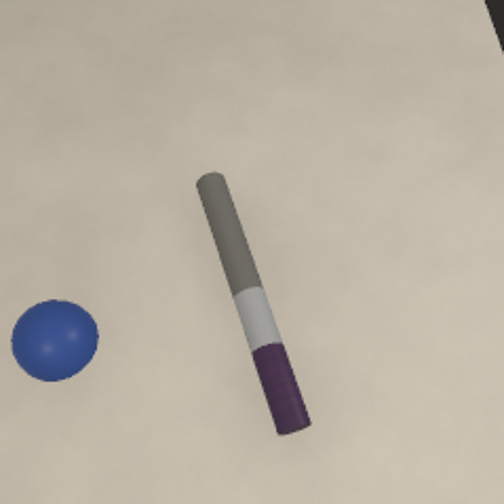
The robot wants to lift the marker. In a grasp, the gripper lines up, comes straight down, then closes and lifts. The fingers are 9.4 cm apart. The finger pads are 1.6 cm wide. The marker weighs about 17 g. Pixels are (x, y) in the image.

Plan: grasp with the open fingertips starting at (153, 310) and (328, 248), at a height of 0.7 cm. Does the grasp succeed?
Yes.
